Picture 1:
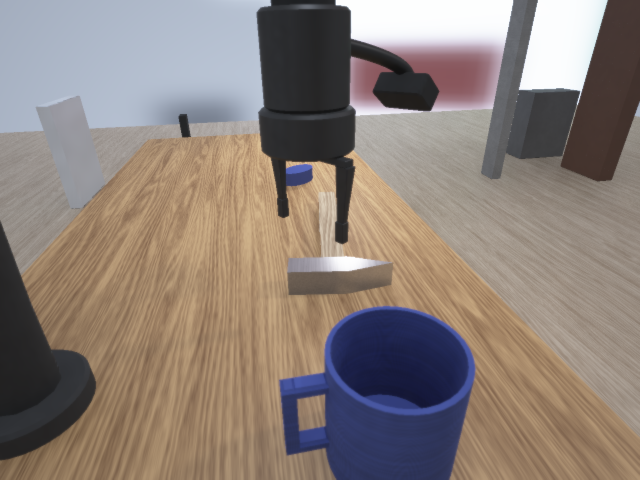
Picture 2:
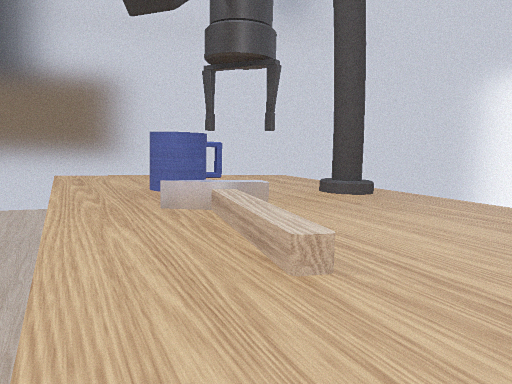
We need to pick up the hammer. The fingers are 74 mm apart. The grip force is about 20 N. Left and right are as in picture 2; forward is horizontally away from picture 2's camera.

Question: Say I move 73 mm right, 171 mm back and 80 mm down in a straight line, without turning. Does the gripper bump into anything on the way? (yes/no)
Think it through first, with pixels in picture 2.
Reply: Path of the gripper's tip: (238, 130) to (318, 226)
Height above the table: 88 mm to 9 mm
After 166 mm, a finger hits the hammer at (259, 199).
Answer: yes
